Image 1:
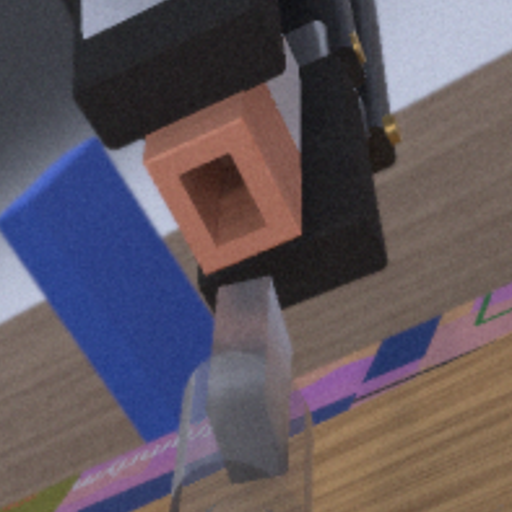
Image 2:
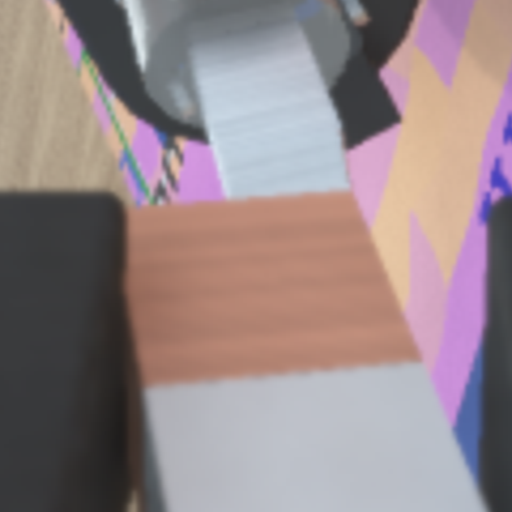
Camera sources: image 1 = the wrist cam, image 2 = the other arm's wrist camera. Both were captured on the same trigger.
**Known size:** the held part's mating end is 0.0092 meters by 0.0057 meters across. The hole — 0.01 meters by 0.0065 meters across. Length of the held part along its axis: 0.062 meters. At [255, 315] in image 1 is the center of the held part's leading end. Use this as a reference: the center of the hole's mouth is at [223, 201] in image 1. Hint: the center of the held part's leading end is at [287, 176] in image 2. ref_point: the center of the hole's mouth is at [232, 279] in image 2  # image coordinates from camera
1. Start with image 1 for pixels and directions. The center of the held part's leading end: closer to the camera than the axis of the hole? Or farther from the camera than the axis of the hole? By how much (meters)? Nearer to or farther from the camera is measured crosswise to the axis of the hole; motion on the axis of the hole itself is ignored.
0.0051 m farther
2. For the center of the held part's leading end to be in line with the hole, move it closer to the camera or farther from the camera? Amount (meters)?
0.0051 m closer
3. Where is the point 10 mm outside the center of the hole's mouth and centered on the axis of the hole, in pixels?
[220, 244]
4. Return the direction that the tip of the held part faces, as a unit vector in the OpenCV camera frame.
[0.06, -0.68, 0.73]
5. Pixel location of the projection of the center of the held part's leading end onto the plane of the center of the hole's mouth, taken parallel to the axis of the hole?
[257, 242]
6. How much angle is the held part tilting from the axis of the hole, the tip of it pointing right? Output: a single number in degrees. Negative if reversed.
1
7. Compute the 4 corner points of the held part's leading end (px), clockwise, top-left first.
[220, 286], [269, 275], [290, 343], [242, 353]
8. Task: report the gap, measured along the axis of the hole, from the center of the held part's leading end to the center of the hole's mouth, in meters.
0.0159
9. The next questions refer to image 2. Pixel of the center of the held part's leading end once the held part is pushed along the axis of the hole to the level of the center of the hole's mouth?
[327, 288]
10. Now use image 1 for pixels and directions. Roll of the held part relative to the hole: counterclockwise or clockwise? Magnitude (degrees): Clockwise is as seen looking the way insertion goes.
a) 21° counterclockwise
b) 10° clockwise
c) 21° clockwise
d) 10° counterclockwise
b
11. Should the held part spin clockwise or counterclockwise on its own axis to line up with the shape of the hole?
Counterclockwise
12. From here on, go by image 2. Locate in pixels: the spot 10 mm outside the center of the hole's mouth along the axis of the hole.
[211, 206]
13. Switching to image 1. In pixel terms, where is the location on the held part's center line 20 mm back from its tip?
[248, 425]
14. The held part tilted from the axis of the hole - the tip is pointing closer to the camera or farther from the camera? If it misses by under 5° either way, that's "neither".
neither
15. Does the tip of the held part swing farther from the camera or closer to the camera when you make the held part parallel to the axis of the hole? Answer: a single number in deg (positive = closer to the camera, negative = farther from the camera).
-1
